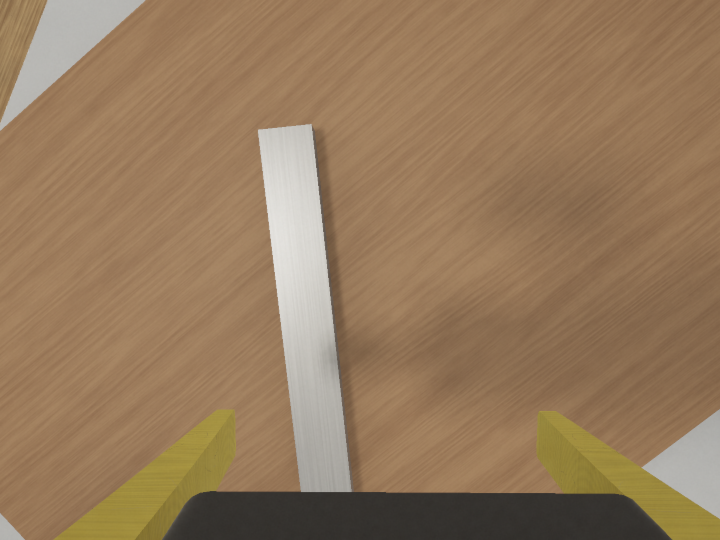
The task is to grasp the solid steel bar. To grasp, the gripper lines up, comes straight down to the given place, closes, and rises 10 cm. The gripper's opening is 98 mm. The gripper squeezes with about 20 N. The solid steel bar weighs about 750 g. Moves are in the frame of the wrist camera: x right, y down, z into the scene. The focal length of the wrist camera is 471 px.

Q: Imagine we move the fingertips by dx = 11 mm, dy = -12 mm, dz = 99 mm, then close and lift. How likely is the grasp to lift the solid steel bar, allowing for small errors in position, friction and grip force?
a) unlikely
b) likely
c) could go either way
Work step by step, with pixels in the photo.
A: Open fingertips: [305, 345] and [488, 346]
Their height above the table: 6 mm
Way in: a finger hits the solid steel bar at [295, 361].
Answer: a

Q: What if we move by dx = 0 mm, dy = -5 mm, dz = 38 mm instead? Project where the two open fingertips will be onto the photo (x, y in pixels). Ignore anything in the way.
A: [260, 388] and [501, 389]

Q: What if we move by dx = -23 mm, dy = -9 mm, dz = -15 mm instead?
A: [144, 419] and [477, 421]

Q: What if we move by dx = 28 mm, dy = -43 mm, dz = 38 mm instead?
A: [328, 293] and [570, 294]

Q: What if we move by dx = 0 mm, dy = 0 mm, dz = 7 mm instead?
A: [241, 422] and [529, 424]

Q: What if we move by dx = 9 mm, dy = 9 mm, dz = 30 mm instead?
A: [278, 428] and [530, 429]

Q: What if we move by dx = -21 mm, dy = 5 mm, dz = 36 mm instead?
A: [206, 414] and [451, 415]

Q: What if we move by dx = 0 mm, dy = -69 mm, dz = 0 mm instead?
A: [235, 220] and [537, 221]

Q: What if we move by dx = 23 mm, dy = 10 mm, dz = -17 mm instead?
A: [299, 485] and [638, 487]
